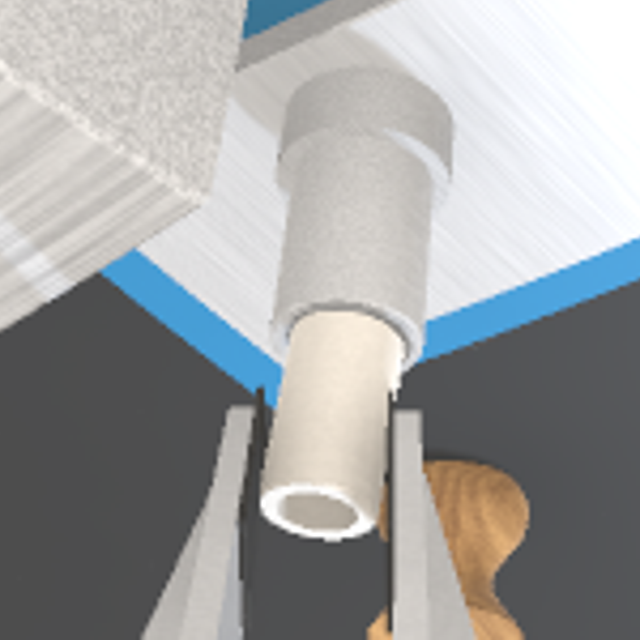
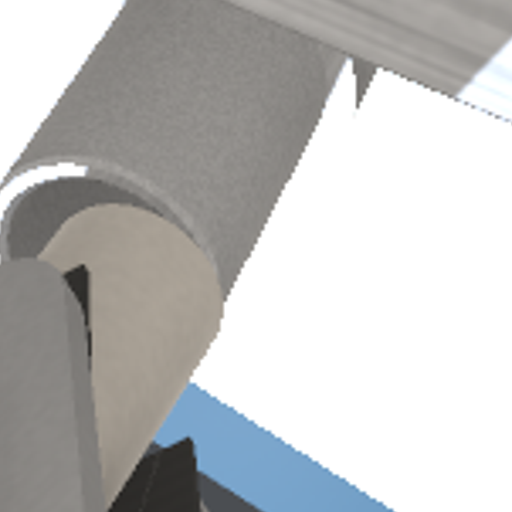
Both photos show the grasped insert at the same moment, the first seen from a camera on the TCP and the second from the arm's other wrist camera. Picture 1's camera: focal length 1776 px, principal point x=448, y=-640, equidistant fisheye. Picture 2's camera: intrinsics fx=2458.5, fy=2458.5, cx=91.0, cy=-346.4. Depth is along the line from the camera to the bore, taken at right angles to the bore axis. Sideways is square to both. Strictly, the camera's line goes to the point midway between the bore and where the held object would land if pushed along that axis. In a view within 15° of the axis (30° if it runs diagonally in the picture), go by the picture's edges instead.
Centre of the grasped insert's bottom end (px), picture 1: x=347, y=342
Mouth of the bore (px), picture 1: x=346, y=344
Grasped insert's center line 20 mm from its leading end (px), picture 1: x=318, y=503
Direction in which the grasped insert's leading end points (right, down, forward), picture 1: [0.10, -0.39, 0.91]
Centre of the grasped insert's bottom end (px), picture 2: x=135, y=286
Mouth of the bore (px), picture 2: x=96, y=268
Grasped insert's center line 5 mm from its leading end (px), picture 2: x=102, y=334
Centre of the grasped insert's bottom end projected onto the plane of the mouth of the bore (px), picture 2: x=149, y=261
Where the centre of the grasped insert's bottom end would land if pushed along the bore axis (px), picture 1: x=349, y=323

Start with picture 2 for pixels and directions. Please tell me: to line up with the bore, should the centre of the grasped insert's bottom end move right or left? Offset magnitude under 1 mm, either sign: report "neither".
Left

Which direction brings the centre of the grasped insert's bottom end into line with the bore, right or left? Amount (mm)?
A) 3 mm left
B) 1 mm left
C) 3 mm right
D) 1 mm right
A

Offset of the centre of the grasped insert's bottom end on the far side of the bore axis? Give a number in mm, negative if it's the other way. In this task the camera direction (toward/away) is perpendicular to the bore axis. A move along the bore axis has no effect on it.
-3

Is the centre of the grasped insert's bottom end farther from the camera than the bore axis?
No

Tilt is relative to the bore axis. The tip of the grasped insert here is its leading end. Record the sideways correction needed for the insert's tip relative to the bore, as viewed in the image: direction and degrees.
Left, 3°

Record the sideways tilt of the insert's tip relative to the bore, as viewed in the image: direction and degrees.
Right, 3°

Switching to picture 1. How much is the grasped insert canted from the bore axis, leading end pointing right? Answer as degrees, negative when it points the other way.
3

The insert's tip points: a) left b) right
b

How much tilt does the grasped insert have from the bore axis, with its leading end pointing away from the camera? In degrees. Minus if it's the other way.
-1
